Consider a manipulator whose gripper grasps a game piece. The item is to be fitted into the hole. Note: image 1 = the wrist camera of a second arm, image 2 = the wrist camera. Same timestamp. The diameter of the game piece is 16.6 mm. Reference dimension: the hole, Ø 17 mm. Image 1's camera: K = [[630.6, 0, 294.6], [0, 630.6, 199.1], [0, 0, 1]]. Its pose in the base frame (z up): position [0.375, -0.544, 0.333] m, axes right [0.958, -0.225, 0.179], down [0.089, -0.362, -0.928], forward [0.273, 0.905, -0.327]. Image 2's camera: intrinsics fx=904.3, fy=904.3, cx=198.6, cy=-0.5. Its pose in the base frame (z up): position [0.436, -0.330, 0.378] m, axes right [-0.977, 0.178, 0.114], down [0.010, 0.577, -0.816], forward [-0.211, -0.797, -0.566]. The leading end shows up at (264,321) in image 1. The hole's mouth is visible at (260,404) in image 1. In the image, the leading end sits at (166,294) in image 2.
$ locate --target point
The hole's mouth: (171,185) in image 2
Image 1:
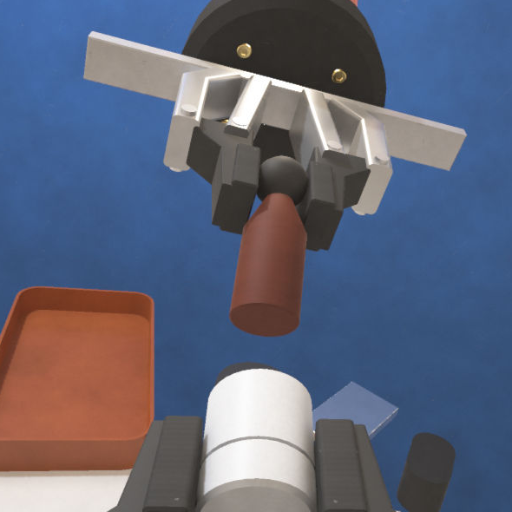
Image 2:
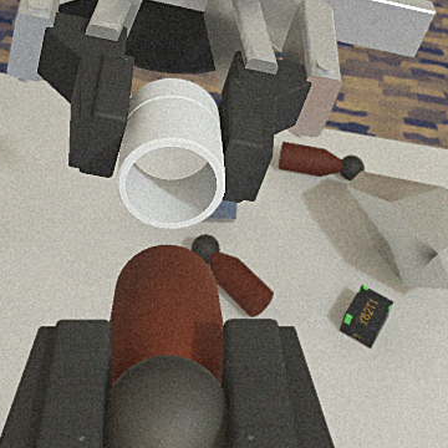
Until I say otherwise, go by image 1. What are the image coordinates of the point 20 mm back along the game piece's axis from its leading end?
(272,250)
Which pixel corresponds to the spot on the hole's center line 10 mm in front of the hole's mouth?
(261,366)
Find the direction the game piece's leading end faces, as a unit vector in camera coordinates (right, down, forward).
[-0.08, 0.79, -0.61]
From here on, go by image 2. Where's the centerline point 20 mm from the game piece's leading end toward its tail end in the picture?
(166,345)
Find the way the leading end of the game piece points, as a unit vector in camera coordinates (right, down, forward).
[-0.04, -0.03, 1.00]
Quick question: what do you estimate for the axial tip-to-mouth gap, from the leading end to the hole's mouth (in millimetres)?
26.4 mm
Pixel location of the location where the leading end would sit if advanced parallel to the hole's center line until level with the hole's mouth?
(166,196)
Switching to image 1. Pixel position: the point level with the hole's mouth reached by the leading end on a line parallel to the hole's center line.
(260,413)
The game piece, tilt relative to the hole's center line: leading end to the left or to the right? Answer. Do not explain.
left
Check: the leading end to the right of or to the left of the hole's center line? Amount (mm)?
right, 0.2 mm
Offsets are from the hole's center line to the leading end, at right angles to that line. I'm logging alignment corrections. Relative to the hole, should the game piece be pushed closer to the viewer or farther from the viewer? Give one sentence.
It should be pushed closer to the viewer.
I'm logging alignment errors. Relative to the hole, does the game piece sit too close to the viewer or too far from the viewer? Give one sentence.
It sits too far from the viewer.
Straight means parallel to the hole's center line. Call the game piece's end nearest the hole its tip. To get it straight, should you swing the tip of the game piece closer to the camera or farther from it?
closer
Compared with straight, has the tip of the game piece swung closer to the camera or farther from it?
farther
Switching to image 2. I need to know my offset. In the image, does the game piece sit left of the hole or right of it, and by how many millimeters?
Left of it, 0.8 mm
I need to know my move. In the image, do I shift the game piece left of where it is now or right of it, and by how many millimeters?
Right of it, 0.8 mm
